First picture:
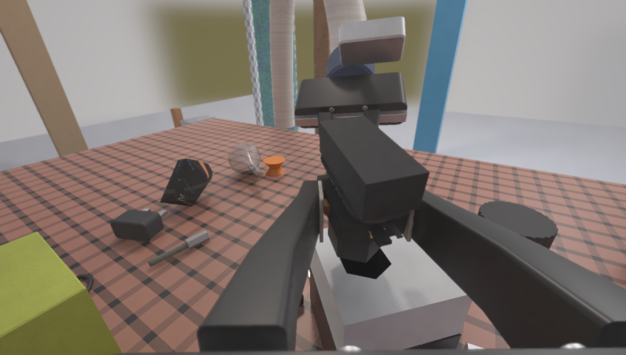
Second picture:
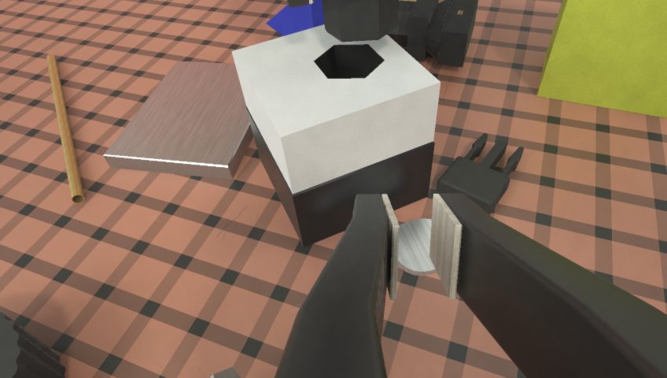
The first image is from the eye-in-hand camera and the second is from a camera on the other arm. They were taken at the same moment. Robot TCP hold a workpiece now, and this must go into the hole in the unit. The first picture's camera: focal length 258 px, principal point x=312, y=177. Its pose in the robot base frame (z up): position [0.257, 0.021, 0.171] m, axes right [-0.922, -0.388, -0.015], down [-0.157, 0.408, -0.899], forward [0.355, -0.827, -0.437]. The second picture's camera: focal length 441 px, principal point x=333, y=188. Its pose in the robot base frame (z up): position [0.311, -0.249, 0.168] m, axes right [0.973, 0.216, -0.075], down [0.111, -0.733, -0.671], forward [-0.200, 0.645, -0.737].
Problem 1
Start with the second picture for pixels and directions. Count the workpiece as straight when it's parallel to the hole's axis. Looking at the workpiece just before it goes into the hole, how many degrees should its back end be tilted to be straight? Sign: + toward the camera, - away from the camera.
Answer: +9°
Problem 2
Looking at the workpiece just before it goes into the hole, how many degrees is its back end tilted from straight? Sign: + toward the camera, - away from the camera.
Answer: -9°
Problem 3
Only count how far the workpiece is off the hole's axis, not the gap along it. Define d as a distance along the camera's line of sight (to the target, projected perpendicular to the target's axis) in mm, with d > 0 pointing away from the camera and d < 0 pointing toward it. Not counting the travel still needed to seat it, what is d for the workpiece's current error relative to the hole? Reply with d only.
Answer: 1.5
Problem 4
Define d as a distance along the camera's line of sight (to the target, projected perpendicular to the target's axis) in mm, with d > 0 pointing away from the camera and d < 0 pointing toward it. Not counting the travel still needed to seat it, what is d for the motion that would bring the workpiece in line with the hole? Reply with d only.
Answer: -1.5
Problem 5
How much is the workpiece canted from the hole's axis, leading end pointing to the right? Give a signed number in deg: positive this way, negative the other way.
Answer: 1
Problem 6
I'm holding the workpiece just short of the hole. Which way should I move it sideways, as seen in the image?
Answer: Left.
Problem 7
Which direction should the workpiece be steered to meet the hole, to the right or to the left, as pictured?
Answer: It should be steered to the left.
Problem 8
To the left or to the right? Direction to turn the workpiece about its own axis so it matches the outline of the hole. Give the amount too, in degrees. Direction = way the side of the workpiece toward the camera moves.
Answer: 1° left
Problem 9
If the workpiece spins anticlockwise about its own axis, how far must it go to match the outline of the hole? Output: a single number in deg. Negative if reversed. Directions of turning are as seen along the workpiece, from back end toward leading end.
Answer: -1
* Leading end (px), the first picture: x=354, y=241
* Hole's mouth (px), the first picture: x=363, y=258
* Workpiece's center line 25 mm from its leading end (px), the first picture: x=358, y=206
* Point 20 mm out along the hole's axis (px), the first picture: x=366, y=229
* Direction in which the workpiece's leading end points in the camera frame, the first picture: [0.02, 0.82, 0.58]
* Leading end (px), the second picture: x=361, y=30
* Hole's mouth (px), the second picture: x=348, y=60
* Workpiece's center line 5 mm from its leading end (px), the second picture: x=360, y=17
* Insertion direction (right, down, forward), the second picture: [0.08, 0.67, 0.74]
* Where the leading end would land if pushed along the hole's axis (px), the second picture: x=362, y=57
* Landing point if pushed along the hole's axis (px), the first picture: x=353, y=259
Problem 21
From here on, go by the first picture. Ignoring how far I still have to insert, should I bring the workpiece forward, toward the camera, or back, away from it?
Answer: I should bring it back.
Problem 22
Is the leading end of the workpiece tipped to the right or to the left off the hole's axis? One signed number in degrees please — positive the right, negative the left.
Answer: -2
